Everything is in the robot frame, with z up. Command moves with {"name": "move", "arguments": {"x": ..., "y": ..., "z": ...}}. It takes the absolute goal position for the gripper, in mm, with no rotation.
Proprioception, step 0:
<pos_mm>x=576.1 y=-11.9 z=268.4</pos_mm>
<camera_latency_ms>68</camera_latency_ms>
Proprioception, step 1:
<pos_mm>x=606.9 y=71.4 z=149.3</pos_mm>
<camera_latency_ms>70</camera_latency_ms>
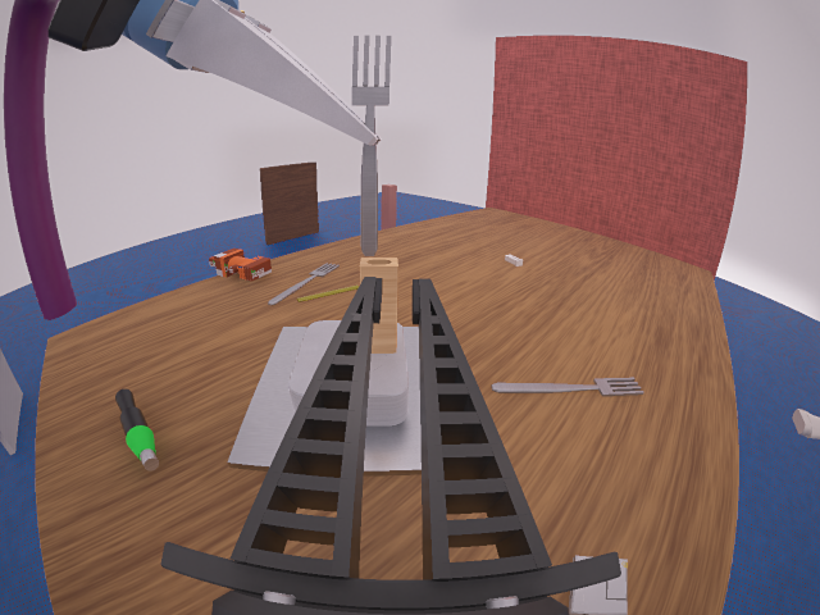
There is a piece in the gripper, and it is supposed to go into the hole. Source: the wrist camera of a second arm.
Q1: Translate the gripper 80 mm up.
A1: {"name": "move", "arguments": {"x": 606.9, "y": 71.4, "z": 229.3}}
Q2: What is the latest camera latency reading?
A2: 70 ms
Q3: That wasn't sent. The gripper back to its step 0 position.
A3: {"name": "move", "arguments": {"x": 576.1, "y": -11.9, "z": 268.4}}
